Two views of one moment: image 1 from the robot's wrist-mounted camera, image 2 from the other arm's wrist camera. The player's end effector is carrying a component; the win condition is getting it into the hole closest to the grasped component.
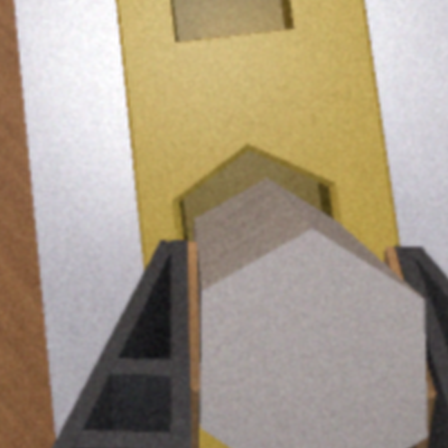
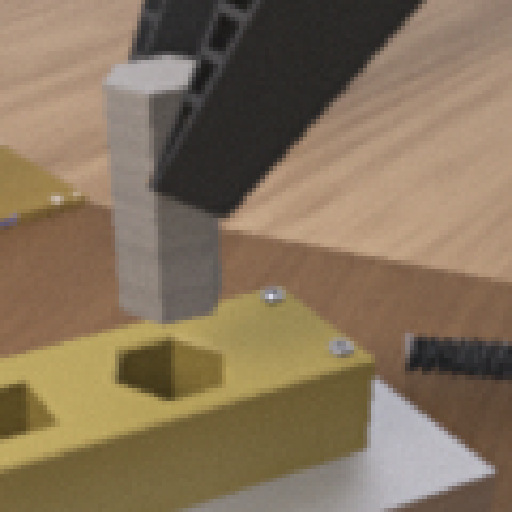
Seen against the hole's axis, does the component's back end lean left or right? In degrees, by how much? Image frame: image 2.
3 deg left
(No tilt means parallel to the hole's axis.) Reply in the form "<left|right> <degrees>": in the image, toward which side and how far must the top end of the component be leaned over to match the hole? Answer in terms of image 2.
right 3
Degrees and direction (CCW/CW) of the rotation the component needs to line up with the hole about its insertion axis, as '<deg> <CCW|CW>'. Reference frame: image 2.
8 CCW
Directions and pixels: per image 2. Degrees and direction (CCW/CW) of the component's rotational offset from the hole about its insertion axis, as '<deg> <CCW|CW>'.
8 CW
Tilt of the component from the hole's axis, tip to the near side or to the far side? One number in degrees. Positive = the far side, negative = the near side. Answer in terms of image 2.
0
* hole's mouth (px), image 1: (259, 240)
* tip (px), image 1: (266, 265)
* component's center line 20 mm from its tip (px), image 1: (281, 295)
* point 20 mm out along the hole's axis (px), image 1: (267, 271)
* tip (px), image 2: (171, 299)
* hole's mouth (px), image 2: (171, 365)
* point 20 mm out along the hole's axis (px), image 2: (171, 283)
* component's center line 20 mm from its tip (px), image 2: (166, 212)
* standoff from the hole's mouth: 16.3 mm
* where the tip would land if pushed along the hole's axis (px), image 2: (171, 365)
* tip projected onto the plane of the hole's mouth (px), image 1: (260, 241)
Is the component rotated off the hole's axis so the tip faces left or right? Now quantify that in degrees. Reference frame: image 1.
1 deg left
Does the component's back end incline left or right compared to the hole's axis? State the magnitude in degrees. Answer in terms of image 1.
1 deg right
